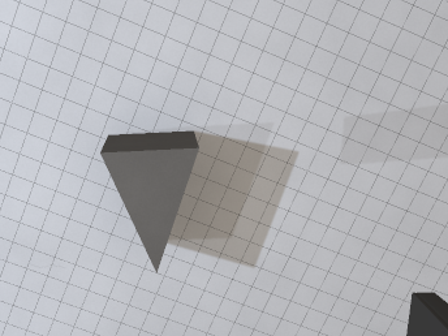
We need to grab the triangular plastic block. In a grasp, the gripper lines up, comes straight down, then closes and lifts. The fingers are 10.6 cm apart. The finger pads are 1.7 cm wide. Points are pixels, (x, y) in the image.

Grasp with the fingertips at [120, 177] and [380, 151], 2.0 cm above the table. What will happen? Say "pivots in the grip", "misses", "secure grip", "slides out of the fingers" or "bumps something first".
bumps something first
